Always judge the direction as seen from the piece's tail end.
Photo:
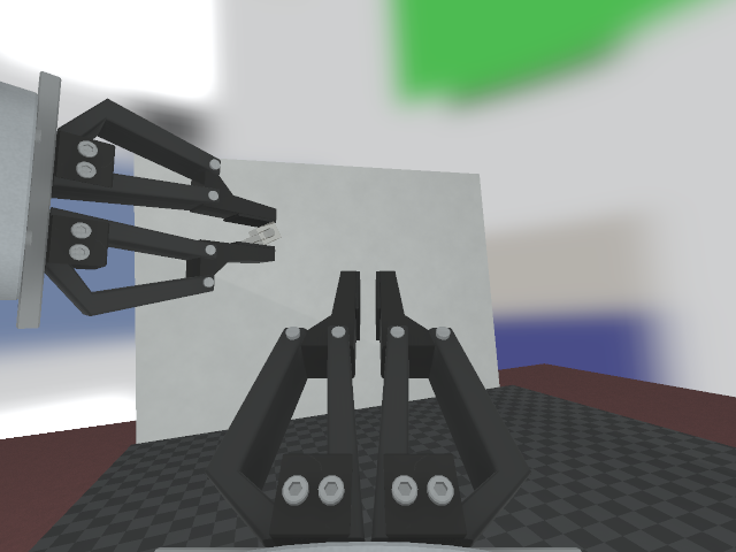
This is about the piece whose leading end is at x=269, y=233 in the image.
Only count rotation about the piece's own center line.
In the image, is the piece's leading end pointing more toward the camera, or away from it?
toward
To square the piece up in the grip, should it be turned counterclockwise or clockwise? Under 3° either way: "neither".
counterclockwise
